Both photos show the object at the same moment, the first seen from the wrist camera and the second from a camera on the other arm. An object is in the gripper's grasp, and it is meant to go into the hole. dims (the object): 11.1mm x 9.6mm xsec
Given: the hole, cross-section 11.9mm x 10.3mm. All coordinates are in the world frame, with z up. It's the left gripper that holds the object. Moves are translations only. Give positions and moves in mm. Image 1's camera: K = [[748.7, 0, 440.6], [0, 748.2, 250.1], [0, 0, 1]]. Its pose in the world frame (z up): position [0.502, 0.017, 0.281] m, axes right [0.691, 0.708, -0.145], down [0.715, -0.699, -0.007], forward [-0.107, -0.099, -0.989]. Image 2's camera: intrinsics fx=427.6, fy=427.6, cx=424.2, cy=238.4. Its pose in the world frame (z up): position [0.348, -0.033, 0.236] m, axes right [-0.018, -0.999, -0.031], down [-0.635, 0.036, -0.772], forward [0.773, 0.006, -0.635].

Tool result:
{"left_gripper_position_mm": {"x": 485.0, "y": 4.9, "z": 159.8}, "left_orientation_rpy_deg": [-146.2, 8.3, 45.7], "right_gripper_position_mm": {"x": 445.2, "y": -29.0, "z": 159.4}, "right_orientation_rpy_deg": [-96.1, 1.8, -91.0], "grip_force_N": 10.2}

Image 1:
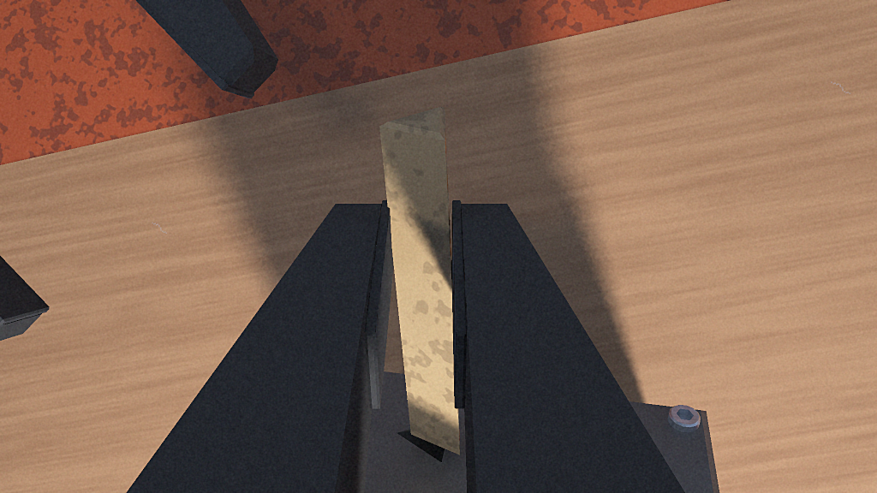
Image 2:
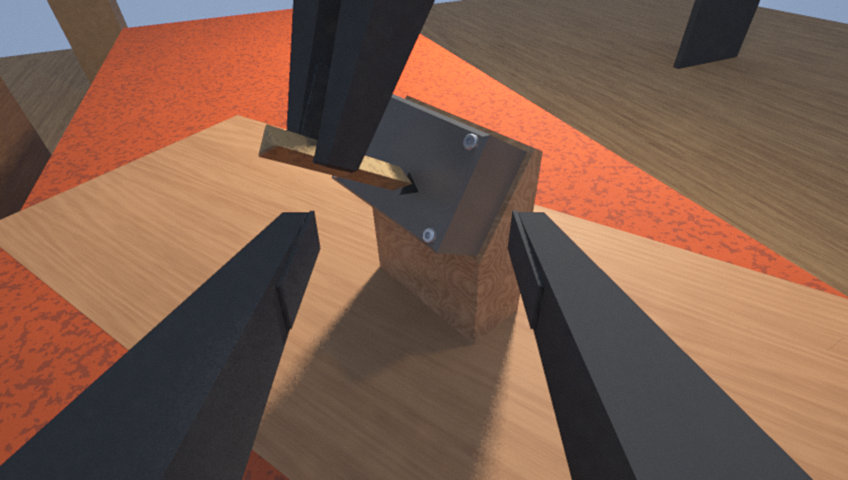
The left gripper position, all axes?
{"x": 485.0, "y": 4.9, "z": 159.8}
